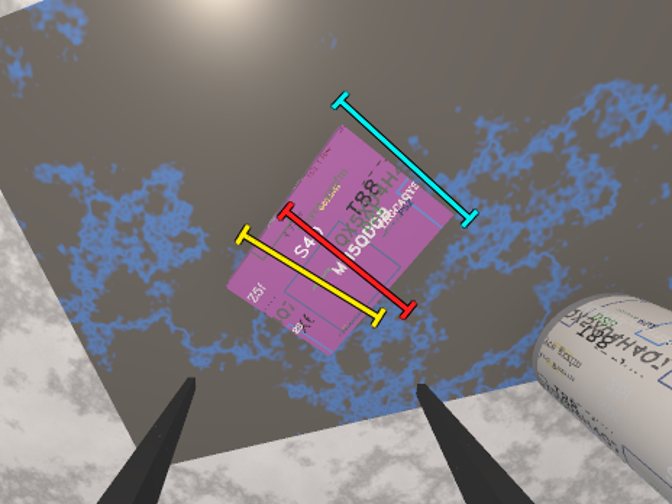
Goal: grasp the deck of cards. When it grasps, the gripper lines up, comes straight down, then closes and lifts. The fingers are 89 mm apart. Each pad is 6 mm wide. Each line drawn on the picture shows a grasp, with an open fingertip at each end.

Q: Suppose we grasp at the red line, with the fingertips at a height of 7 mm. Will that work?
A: No
